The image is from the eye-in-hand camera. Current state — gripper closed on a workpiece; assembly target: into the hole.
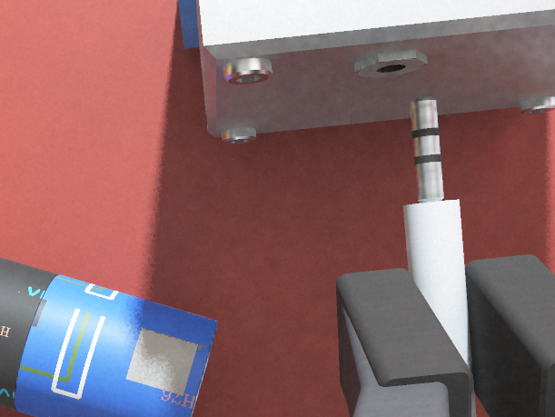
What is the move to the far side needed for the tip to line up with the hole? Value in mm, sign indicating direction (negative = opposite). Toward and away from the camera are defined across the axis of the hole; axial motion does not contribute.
0.2

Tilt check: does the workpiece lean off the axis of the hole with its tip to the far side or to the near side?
near side

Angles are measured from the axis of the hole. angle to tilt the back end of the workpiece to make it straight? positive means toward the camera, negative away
+3.2°

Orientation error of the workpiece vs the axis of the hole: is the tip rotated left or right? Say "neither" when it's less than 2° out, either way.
neither

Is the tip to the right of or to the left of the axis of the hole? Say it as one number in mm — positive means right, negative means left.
3.7

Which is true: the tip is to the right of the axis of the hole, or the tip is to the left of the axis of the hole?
right
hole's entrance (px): [391, 68]
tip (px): [422, 98]
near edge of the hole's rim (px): [390, 65]
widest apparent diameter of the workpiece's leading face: 19 px
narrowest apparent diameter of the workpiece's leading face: 3 px
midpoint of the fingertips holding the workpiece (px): [435, 323]
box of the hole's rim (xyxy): [376, 64, 405, 72]
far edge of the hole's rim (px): [391, 71]
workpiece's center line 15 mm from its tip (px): [431, 210]
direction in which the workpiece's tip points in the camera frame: [-0.10, -0.99, -0.07]
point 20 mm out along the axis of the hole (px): [404, 215]
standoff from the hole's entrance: 4.7 mm
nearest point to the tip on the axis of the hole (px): [394, 102]
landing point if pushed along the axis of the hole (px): [419, 63]
